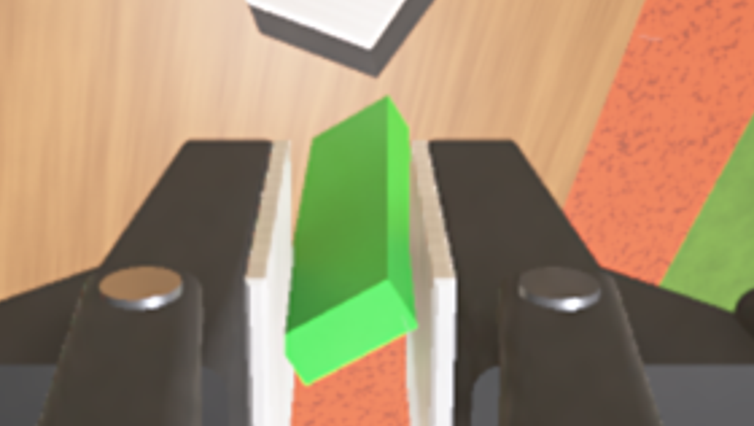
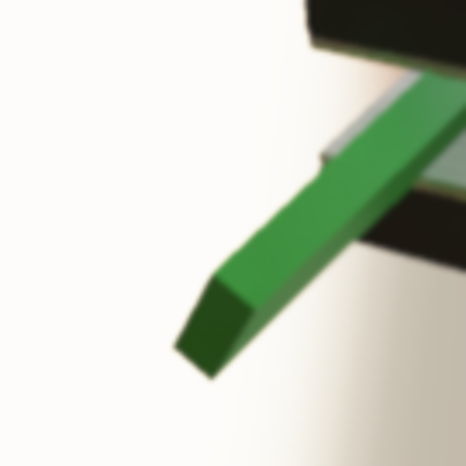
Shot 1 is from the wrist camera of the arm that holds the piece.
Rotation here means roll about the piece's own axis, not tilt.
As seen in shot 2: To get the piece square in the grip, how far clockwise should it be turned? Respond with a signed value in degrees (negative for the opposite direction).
-32
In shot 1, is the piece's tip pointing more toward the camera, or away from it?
away
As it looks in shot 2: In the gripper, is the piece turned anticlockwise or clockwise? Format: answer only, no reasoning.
clockwise
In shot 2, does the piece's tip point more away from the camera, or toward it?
toward
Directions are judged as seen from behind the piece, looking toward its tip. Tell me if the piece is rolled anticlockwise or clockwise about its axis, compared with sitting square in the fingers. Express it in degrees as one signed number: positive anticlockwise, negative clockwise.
+32
